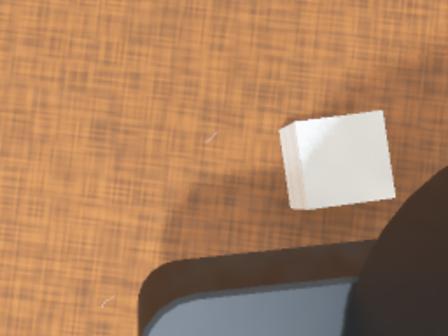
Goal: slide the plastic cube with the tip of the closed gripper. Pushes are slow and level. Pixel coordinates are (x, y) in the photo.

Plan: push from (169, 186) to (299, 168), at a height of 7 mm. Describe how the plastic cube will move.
It slides along with almost no turn.

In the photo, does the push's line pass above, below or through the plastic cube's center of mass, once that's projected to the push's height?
Through it

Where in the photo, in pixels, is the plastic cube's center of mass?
(334, 161)

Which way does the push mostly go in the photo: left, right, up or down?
right
